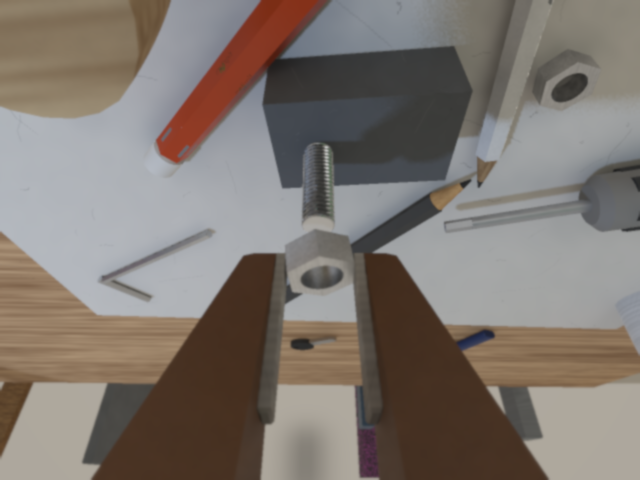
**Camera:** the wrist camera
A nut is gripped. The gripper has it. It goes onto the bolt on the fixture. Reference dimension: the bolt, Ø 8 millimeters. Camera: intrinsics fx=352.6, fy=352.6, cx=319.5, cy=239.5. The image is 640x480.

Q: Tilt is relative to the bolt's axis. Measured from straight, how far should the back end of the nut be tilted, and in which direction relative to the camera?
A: 3.6°, away from the camera
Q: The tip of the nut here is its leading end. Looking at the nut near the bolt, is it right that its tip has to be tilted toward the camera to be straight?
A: Yes
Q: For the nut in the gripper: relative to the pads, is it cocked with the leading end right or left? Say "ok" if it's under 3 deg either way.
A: left
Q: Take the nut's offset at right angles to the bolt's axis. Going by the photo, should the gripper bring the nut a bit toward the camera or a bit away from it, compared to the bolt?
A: A bit away from the camera, 4.0 mm.
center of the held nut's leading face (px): (317, 250)
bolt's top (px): (318, 226)
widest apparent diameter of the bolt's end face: 33 px
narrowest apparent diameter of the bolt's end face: 20 px
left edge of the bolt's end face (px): (301, 226)
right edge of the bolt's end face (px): (334, 226)
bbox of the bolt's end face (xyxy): [301, 215, 334, 235]
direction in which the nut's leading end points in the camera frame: [-0.12, -0.78, 0.61]
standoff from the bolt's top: 9.2 mm
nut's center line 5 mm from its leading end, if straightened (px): (317, 271)
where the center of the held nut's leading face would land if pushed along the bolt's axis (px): (318, 215)
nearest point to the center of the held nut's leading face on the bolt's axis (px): (318, 260)
